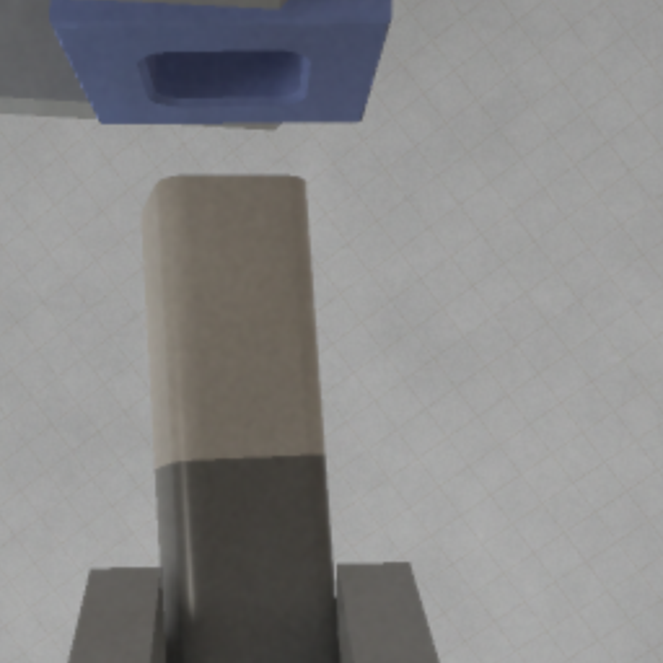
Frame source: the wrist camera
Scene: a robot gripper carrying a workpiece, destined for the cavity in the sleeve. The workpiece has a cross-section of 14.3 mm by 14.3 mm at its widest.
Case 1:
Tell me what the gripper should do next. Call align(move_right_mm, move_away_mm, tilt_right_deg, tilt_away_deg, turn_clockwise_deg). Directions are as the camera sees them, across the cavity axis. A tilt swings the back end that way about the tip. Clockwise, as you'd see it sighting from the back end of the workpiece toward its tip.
align(0.3, 1.6, -4, 4, -15)
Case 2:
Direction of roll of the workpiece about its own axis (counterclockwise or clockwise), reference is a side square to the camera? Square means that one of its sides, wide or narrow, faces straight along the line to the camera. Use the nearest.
clockwise
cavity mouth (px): (225, 80)
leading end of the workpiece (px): (220, 198)
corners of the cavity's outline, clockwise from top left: (141, 55), (303, 52), (298, 103), (156, 105)
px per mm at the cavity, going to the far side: 3.4
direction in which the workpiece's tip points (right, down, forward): [-0.06, -0.99, 0.11]
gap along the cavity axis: 12.1 mm
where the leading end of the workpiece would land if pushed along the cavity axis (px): (221, 75)
